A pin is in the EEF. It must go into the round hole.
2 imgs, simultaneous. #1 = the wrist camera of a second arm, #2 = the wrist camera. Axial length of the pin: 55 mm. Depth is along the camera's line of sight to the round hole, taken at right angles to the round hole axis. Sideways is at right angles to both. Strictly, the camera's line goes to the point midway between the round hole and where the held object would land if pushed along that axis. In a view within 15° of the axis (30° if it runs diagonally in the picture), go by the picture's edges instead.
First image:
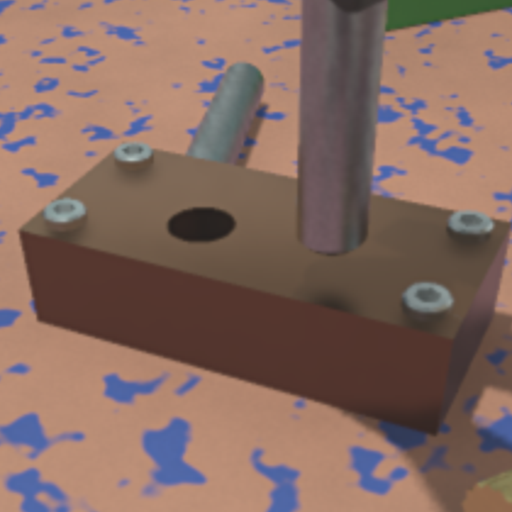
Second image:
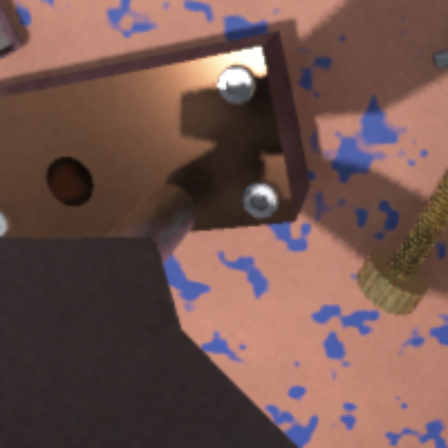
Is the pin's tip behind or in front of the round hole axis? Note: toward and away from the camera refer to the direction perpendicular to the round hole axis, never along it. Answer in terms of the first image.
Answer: In front

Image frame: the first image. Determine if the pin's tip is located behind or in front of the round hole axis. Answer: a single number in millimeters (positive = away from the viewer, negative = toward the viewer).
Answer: -14.8

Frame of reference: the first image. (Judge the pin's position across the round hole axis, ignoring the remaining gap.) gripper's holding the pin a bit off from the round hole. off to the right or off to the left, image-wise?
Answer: to the right

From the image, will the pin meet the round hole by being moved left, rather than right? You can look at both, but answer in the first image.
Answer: Yes
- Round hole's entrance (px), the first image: (201, 224)
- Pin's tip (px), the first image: (331, 241)
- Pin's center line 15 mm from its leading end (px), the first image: (336, 140)
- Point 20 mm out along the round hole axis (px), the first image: (194, 100)
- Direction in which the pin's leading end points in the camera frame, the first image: [0.02, 0.71, 0.70]
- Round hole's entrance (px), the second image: (69, 181)
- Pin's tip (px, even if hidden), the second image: (173, 207)
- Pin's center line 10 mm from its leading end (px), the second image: (153, 229)
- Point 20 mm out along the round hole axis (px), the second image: (18, 219)
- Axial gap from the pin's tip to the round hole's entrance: 5.8 mm
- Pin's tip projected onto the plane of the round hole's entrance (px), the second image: (183, 195)
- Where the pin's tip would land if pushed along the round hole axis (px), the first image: (329, 275)

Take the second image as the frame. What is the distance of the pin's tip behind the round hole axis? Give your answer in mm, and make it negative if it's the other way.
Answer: -17.3
